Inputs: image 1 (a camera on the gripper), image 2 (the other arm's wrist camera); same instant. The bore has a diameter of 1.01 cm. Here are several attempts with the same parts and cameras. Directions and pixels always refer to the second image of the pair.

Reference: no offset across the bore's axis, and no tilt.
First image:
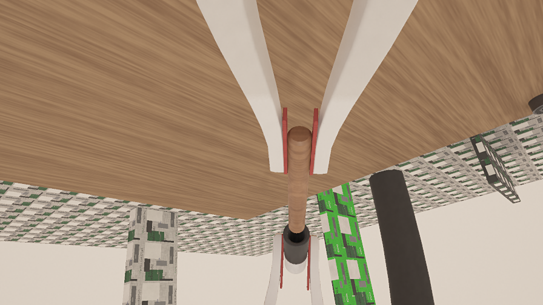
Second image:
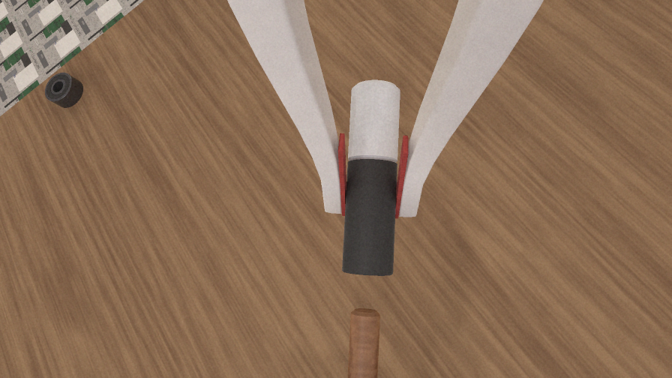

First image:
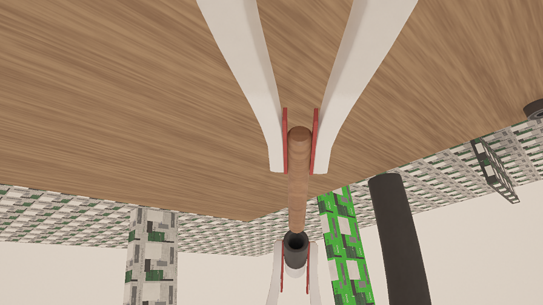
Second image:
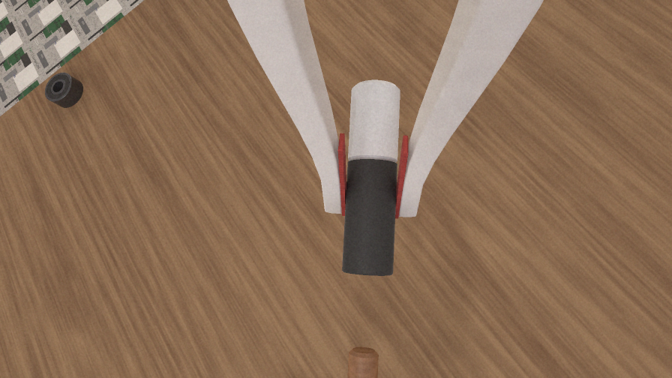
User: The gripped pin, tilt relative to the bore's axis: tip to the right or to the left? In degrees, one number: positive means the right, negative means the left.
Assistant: 0.0
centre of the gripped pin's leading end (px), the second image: [363, 350]
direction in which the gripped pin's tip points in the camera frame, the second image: [0.06, -0.99, 0.11]

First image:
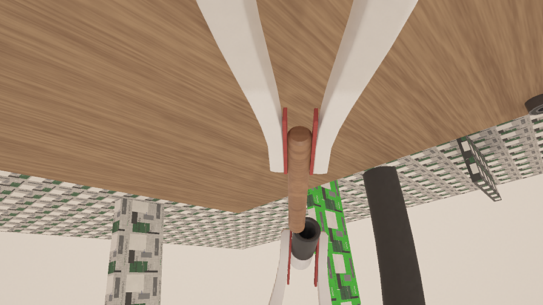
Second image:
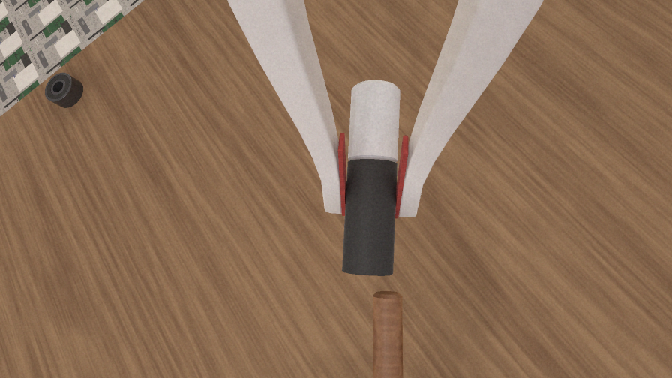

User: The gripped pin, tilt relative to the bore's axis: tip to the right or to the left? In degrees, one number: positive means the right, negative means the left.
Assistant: -2.7
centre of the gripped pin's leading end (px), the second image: [387, 292]
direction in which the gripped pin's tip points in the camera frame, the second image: [0.01, -1.00, 0.10]
